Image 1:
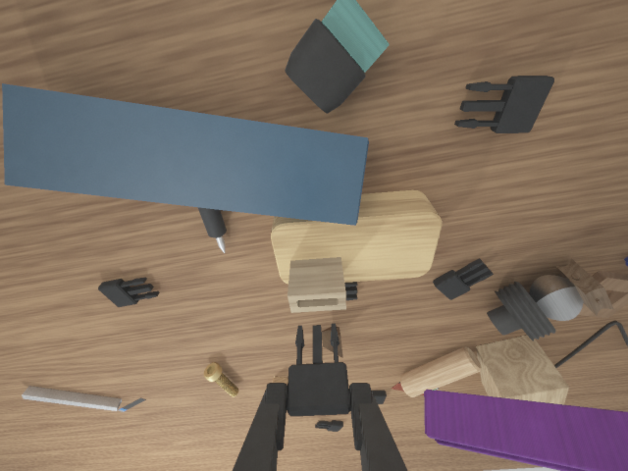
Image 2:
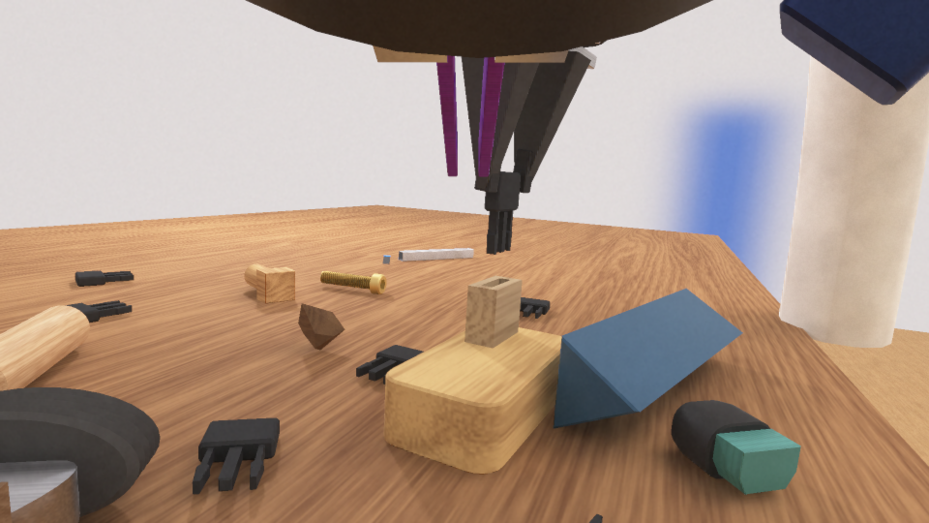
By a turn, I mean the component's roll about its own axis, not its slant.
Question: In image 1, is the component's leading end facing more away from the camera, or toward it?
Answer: away
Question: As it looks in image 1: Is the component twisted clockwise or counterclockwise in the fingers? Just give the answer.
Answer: counterclockwise
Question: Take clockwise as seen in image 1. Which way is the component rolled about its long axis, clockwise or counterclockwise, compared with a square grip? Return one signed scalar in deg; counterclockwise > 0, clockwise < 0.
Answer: 5.0
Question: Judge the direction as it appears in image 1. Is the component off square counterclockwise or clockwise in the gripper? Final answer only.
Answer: counterclockwise
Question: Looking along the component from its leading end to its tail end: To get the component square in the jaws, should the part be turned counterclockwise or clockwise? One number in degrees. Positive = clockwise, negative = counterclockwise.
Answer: -5.0
